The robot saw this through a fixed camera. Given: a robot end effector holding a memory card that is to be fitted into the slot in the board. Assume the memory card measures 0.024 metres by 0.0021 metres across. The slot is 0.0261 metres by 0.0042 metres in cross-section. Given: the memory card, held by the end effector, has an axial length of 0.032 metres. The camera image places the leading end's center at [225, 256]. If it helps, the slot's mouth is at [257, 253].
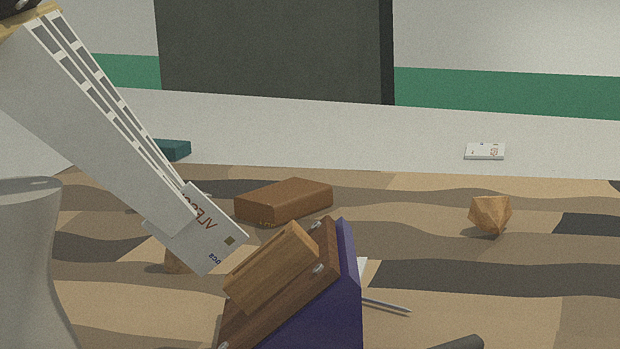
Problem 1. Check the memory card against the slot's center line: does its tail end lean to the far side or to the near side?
near side

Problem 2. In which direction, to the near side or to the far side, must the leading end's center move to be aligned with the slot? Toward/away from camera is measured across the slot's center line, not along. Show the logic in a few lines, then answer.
Leading end at [225, 256], slot at [257, 253]
Gap along the axis ≈ 4.7 mm
Pushed straight in, it lands at [234, 265]
Its miss has a component of 7.8 px to the far side
Scale that way ≈ 0.63 px/mm
Offset = 7.8 / 0.63 = 12.4 mm
So: near side

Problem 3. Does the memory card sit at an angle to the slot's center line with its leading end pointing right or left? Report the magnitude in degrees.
4° right

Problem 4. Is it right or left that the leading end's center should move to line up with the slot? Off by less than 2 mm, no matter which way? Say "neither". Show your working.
Leading end at [225, 256], slot at [257, 253]
Gap along the axis ≈ 4.7 mm
Pushed straight in, it lands at [234, 265]
Its miss has a component of 25.5 px left
Scale that way ≈ 2.74 px/mm
Offset = 25.5 / 2.74 = 9.3 mm
So: right

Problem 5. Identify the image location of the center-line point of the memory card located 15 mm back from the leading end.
[197, 232]

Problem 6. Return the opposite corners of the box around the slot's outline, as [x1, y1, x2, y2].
[230, 229, 284, 278]

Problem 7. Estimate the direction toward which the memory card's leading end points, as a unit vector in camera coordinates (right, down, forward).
[0.64, 0.64, 0.44]

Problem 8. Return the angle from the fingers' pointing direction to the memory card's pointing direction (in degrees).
14

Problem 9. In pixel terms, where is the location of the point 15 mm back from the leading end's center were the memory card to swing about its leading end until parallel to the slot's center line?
[197, 228]
